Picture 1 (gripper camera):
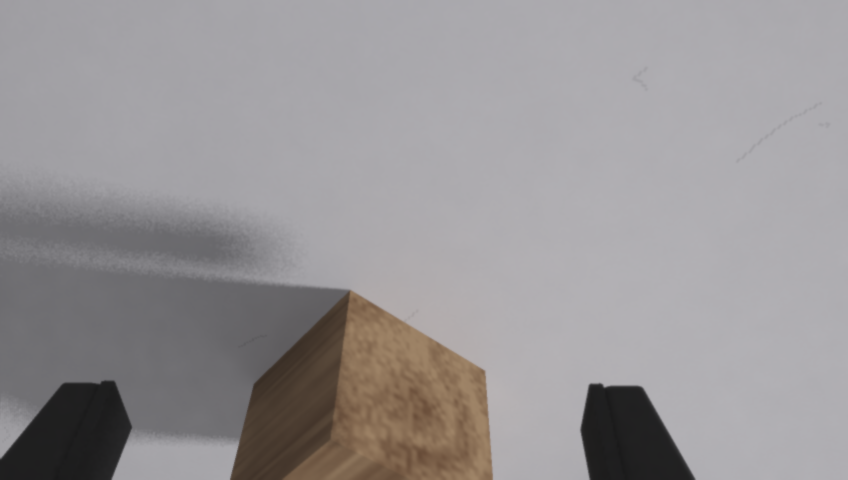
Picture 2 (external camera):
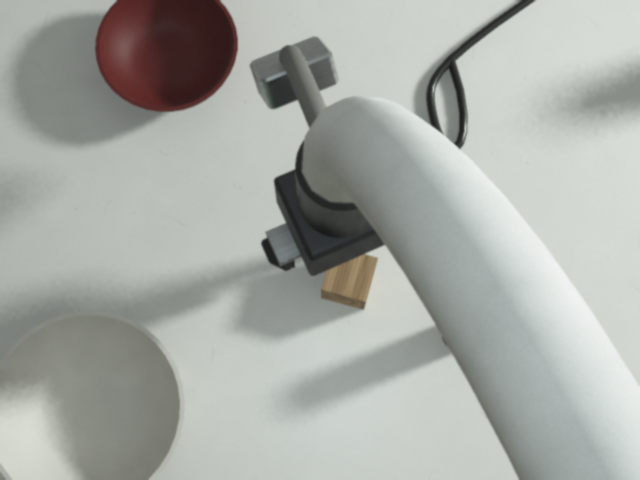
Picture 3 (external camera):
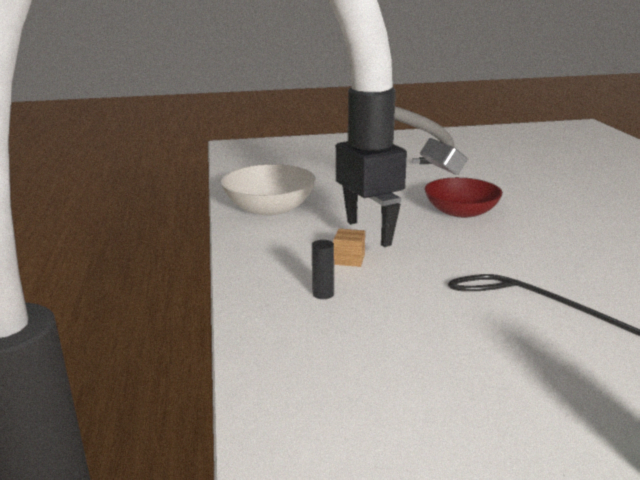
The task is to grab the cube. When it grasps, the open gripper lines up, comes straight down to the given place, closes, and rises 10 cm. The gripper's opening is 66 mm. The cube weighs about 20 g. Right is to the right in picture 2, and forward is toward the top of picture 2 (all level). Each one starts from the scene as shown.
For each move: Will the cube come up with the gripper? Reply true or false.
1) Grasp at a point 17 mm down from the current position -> false
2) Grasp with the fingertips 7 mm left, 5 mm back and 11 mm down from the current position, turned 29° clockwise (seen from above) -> false
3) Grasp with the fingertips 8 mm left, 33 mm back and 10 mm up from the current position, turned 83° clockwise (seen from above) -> false
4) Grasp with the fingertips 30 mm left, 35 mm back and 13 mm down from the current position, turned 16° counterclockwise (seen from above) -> false
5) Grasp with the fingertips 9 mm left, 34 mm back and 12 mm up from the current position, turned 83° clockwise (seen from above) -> false
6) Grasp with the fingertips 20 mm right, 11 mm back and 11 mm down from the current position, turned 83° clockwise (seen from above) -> false
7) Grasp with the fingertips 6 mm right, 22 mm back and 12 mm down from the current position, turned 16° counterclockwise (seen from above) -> true
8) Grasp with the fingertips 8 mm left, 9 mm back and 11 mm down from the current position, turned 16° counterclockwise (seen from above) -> false
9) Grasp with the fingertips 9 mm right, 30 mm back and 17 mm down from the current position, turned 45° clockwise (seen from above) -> true
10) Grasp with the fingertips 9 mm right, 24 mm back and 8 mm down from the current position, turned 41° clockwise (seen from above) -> true
